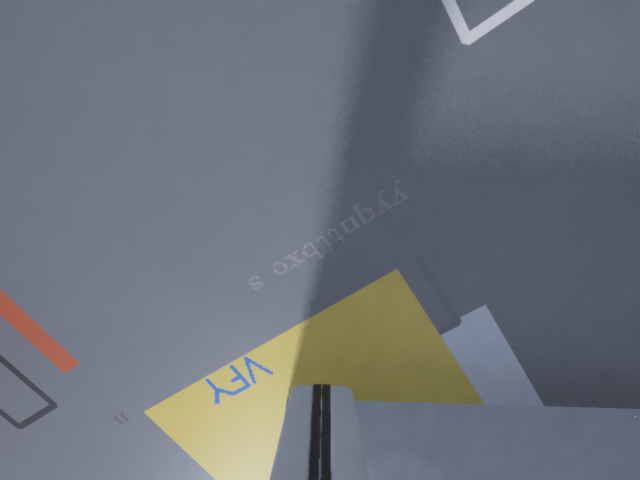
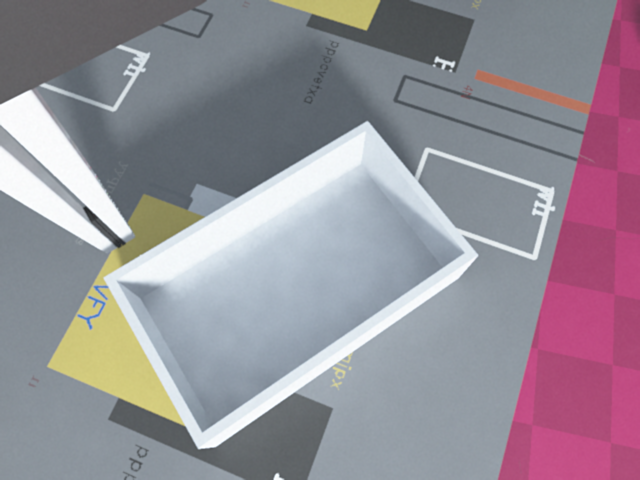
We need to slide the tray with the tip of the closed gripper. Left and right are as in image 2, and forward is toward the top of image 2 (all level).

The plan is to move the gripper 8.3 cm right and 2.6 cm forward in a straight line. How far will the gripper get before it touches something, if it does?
About 5.4 cm
